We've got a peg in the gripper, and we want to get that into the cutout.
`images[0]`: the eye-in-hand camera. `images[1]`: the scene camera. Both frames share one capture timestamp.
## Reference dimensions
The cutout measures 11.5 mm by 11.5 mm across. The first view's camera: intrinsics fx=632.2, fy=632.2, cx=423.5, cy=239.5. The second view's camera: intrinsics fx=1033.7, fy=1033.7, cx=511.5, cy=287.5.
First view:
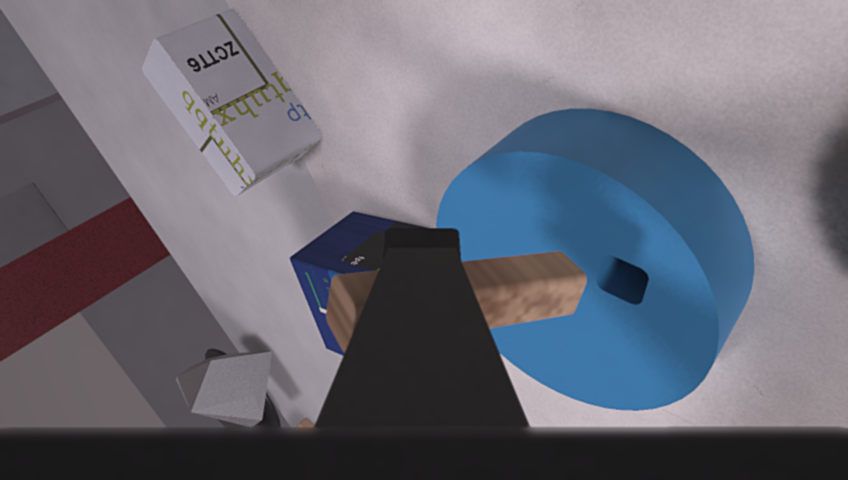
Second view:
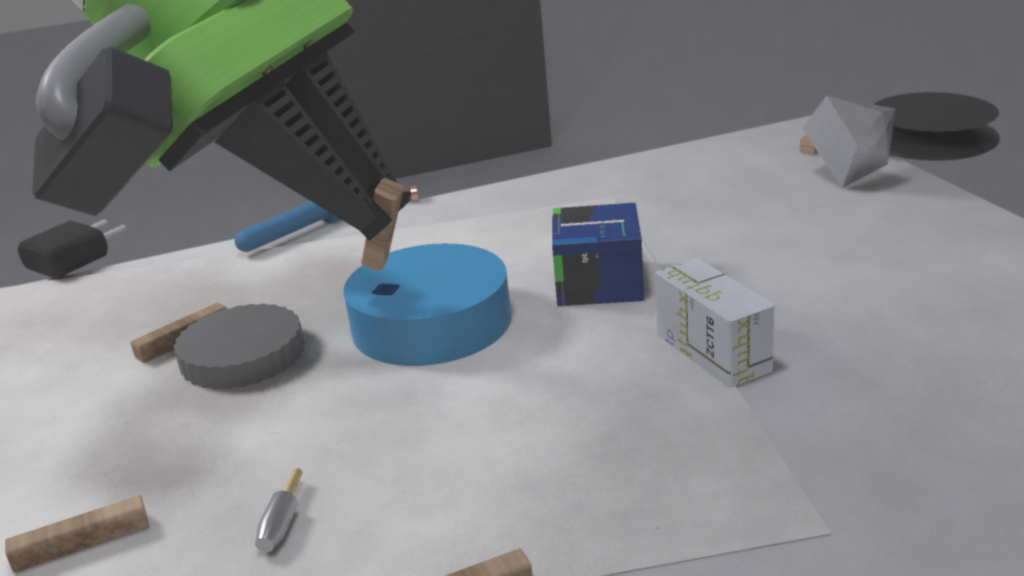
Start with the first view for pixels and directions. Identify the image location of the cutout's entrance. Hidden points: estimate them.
(621, 280)

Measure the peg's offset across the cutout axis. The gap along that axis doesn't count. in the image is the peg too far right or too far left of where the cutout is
too far left

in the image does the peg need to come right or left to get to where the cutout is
right

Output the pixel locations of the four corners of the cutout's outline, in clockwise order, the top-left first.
(603, 251), (651, 272), (640, 308), (594, 286)

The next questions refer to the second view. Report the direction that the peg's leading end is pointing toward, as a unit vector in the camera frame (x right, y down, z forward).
[-0.23, 0.60, 0.76]

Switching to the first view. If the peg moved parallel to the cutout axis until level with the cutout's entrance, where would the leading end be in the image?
(615, 224)

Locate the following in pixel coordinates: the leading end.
(565, 282)

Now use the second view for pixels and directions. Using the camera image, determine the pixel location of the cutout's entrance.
(386, 289)

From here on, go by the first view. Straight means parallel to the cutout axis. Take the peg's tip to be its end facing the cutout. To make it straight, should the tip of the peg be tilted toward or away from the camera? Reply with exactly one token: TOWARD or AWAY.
TOWARD

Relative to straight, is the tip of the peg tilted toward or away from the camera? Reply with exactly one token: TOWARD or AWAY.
AWAY

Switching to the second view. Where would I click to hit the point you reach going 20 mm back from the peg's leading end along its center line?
(380, 232)

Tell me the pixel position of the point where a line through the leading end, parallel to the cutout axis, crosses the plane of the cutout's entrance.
(382, 304)

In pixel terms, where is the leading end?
(374, 261)

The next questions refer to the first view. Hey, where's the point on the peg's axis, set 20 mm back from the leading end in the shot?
(482, 294)

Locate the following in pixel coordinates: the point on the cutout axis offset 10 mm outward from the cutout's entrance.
(602, 305)

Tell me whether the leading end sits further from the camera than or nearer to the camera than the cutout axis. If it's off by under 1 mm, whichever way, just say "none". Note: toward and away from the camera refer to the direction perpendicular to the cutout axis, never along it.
Nearer

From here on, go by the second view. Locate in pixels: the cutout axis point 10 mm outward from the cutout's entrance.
(382, 270)

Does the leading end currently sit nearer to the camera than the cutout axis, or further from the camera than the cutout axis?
Nearer

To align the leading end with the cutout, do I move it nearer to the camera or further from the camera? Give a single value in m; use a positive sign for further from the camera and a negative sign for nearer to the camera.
0.015

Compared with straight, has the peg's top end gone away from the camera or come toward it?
Toward

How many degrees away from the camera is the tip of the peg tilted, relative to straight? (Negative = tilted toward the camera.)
28°
